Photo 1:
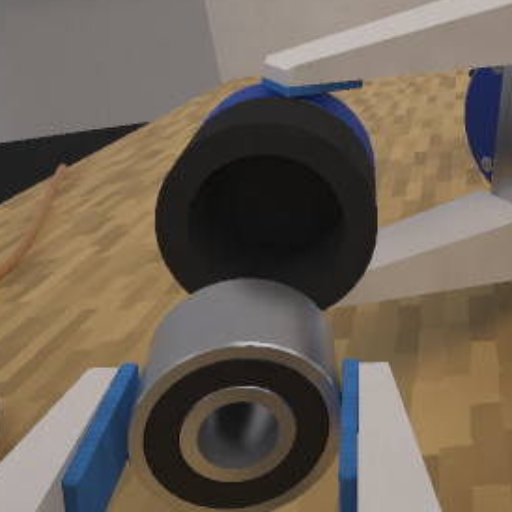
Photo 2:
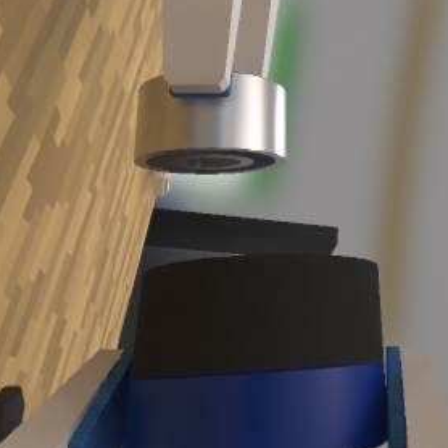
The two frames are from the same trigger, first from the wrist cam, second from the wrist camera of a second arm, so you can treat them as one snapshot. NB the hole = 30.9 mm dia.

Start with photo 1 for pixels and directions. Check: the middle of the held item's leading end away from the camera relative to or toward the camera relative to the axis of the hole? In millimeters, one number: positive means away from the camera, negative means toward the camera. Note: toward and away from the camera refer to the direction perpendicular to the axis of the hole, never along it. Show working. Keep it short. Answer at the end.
Photo 1: leading end at (242, 360), hole at (266, 227)
Photo 2: leading end at (212, 162), hole at (264, 273)
Let g be the gap along the axis, d the offset away from photo 1's camera, and s the offset to the right in photo 1
s ≈ 2.1 mm
In photo 1 it looks 21.3 mm out along the axis: 0.5 g + 0.86 d - 0.01 s = 21.3
In photo 2 it looks 22.4 mm out along the axis: 0.99 g - 0.05 d + 0.12 s = 22.4
Solving: g = 22.9 mm, d = 11.4 mm
Answer: 11.4
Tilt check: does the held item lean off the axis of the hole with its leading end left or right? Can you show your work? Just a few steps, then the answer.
Leading end at (242, 360)
10 mm back along its center line: (240, 407)
If it were straight, that would be at (230, 407)
The difference has a component of 9.2 px right
At about 6.66 px/mm, that's 9.2 / 6.66 = 1.4 mm
Its rear end leans asin(1.4 / 10) = 8° that way, so its leading end points left
Answer: Left
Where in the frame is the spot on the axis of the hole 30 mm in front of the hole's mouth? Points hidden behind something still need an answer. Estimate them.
(237, 329)
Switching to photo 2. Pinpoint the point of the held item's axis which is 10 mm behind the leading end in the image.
(214, 116)
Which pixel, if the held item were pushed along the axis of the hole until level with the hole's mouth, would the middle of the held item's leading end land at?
(204, 277)
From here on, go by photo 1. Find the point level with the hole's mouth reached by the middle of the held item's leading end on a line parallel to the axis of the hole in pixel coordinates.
(263, 279)
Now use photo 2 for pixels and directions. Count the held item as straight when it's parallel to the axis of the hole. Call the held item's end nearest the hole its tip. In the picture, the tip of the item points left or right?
right
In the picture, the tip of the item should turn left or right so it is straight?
left
